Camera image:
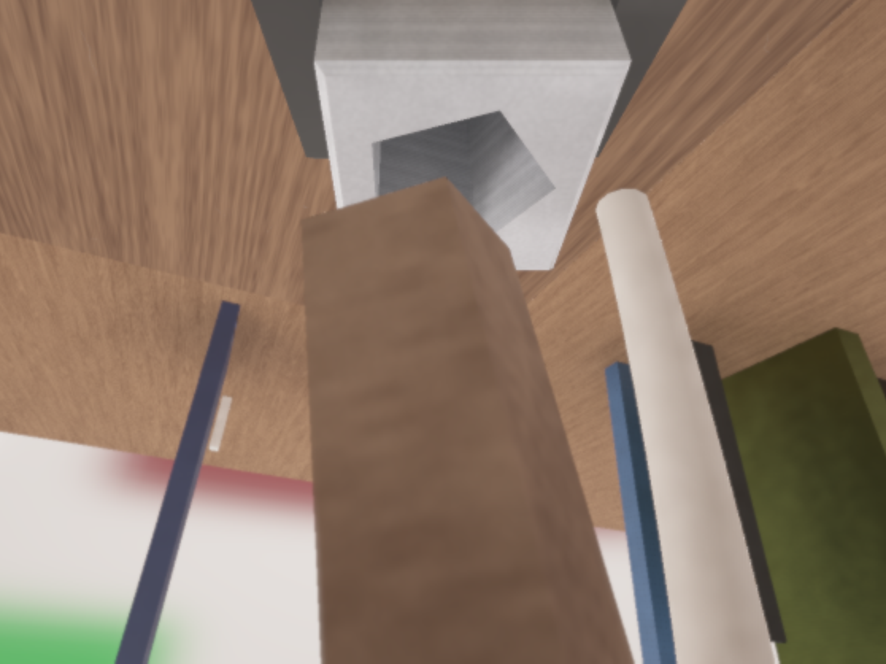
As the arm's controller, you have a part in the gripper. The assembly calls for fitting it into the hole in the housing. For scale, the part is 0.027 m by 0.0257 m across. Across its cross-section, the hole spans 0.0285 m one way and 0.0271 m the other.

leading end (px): (399, 251)
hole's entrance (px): (455, 188)
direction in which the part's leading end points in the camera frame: [-0.14, -0.83, 0.54]
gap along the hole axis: 15.7 mm
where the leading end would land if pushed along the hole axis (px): (400, 163)
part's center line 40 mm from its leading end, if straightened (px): (396, 614)

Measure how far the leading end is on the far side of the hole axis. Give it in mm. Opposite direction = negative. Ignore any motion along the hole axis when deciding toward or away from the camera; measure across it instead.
-5.4

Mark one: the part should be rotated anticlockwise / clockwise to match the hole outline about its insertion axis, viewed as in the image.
anticlockwise

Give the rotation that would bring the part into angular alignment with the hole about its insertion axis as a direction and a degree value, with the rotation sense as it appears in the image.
anticlockwise 3 deg

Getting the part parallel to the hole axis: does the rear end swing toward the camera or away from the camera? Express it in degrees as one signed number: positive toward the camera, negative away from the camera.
0

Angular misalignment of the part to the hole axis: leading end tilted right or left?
left

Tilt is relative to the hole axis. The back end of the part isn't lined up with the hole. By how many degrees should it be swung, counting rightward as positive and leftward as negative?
-8°
